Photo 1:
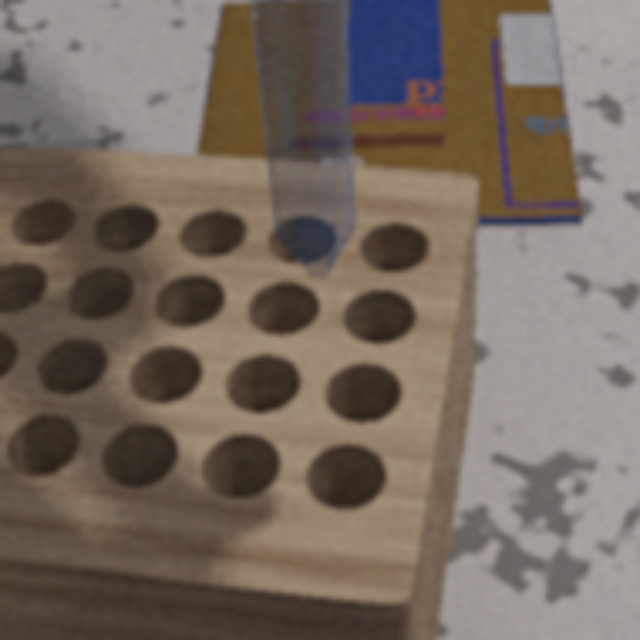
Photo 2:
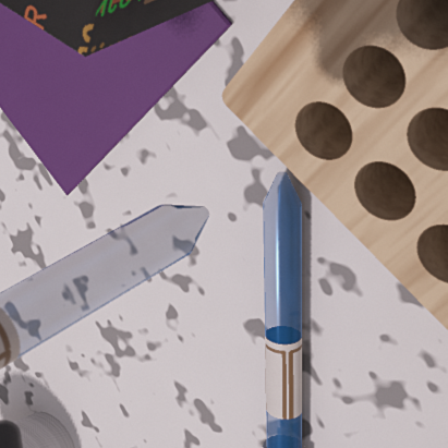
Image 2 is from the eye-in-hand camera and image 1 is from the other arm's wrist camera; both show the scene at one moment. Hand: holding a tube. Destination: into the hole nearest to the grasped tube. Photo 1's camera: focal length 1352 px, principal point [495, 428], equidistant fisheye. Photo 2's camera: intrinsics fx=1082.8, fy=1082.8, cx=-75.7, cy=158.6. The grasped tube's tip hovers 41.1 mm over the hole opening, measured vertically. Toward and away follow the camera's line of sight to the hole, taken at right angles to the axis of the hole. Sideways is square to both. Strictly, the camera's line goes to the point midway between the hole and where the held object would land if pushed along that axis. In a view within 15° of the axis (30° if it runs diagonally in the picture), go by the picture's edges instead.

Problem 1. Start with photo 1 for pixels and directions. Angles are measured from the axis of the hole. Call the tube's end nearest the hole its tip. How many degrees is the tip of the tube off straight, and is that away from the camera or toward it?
2°, away from the camera
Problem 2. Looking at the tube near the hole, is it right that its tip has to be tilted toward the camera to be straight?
Yes
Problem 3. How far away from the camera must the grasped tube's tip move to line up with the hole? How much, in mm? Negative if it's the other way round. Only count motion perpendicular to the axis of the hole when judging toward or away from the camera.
-1
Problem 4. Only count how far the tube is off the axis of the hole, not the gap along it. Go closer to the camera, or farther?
Closer.
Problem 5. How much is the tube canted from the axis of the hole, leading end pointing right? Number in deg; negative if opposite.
-1
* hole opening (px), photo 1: [346, 476]
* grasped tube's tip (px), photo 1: [318, 271]
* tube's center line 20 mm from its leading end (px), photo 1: [309, 151]
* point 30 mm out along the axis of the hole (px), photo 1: [330, 339]
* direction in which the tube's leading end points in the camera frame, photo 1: [-0.05, 0.58, 0.82]
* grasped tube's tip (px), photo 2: [203, 212]
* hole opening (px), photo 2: [323, 131]
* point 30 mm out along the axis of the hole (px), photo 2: [233, 187]
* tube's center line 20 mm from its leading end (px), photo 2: [124, 258]
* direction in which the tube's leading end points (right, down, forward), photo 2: [0.77, -0.33, 0.55]
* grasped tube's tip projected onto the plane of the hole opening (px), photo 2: [330, 132]
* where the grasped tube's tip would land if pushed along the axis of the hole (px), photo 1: [341, 469]
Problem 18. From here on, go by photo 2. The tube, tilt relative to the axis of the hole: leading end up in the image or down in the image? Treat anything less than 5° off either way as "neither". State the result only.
neither
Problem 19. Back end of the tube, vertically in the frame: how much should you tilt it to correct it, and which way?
2°, down
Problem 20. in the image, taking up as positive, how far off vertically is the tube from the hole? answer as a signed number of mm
-1 mm
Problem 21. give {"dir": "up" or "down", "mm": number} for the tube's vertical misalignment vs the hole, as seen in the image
{"dir": "down", "mm": 1}
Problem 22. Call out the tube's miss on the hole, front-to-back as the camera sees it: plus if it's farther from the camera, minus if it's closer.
-1 mm
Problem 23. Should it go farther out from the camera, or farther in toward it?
Farther out from the camera, 1 mm.
